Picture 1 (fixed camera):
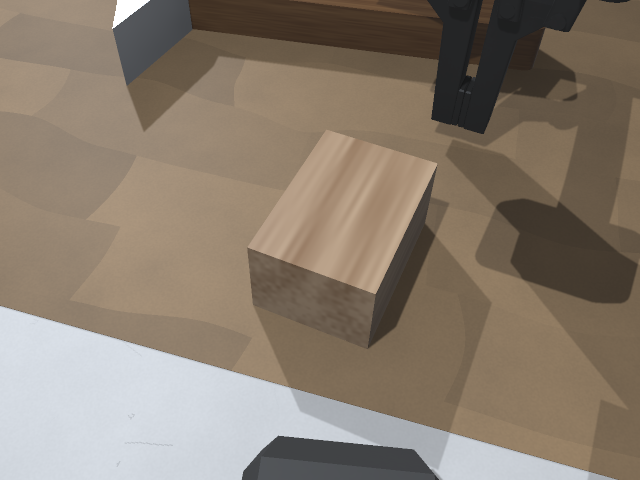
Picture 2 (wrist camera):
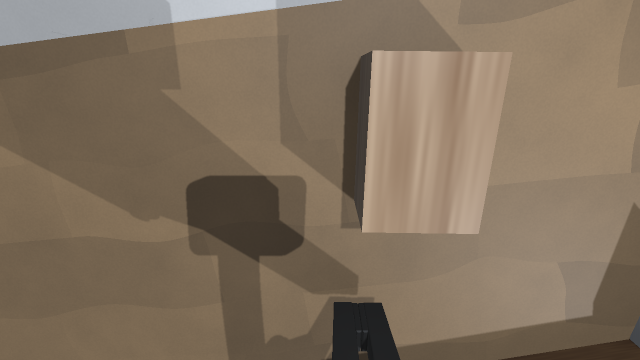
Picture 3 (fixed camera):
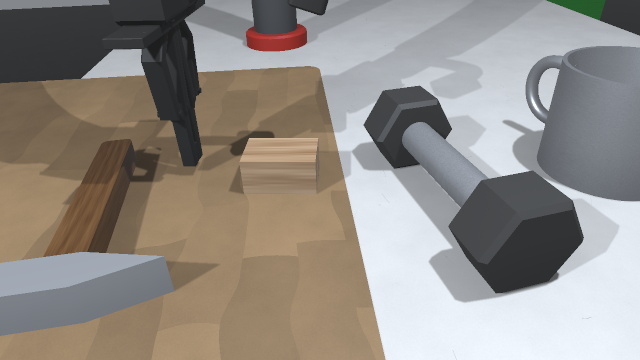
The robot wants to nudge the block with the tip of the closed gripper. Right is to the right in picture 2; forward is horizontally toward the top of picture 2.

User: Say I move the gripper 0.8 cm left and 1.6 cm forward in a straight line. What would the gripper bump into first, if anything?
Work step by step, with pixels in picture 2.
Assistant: Path of the gripper's tip: (357, 312) to (338, 279)
Height above the table: 0.9 cm to 0.9 cm
Nothing is in the way.
Answer: Nothing
